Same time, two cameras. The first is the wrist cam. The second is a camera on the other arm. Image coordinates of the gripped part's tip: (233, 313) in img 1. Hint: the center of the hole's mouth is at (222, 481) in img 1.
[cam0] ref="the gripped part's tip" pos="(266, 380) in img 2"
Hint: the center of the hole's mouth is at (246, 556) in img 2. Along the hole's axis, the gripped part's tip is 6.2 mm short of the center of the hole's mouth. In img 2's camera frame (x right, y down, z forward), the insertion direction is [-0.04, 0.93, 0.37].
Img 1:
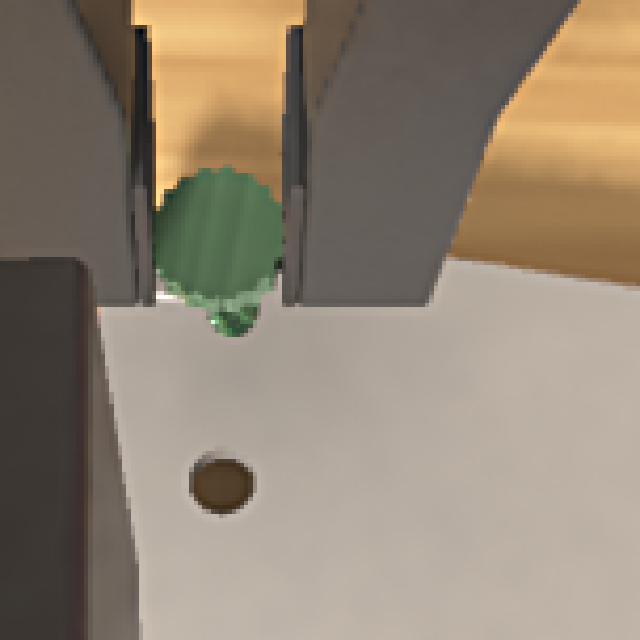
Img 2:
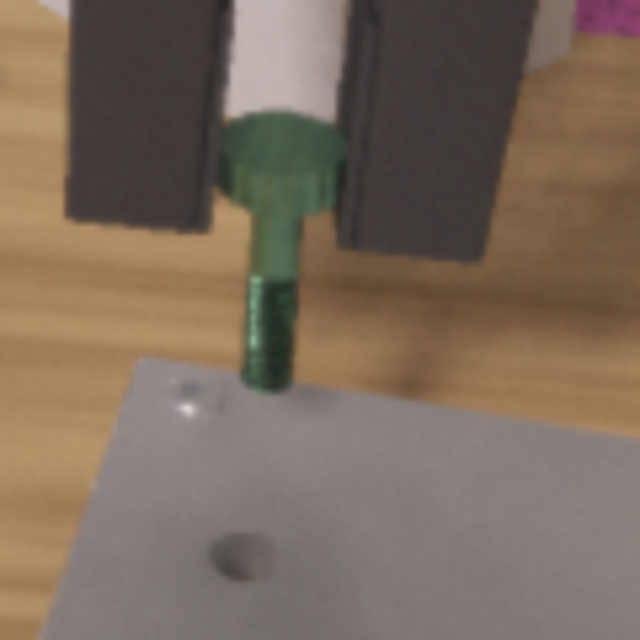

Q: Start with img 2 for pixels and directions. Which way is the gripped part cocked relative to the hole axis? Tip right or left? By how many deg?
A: 0 deg

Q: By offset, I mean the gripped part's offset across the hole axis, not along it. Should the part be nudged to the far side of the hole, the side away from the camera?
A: No

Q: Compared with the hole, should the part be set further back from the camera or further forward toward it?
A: Further forward

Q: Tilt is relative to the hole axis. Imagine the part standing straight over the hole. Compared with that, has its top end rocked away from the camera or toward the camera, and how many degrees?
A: Away from the camera, 2 degrees.

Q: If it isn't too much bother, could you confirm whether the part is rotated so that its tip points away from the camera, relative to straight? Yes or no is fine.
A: No

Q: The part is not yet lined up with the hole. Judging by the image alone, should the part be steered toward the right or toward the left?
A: Toward the left

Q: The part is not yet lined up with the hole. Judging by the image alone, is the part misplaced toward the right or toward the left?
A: Toward the right
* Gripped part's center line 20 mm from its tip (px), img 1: (218, 234)
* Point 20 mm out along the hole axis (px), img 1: (205, 433)
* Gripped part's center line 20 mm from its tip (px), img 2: (282, 145)
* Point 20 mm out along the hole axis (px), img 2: (261, 322)
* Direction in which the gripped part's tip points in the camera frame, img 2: [-0.04, 0.94, 0.34]
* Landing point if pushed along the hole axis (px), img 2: (262, 449)
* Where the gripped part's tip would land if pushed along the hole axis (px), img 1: (237, 332)

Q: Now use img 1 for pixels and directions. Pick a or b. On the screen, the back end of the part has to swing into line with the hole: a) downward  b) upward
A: a

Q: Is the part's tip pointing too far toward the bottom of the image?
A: Yes
